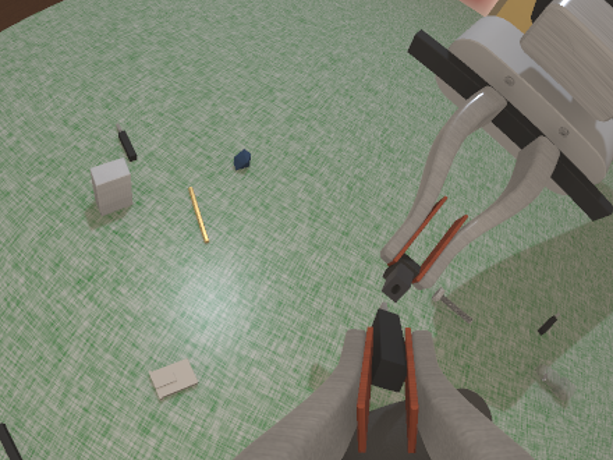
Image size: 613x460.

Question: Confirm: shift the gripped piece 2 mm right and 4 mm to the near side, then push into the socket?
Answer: No. Tilt the gripped piece's rear end 8 deg left and 8 deg to the far side, pivoting on its leading end. Turn it 20 deg clockwise, as seen from its rear end. Then make that move, and guide it straight in.

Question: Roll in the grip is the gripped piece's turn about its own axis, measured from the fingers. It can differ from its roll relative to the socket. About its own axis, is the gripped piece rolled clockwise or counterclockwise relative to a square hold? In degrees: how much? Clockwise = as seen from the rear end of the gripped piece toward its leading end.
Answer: Unclear from this view: probably between 40 deg clockwise and 5 deg clockwise. I'd look again from closer, or from another side.
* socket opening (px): [395, 289]
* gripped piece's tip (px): [383, 306]
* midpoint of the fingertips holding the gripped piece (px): [388, 346]
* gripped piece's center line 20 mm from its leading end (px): [385, 328]
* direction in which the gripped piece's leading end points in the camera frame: [-0.05, -0.16, 0.99]
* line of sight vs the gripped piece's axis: 19 deg
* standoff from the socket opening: 8 mm
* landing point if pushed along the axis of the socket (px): [386, 298]
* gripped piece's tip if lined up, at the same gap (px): [393, 297]
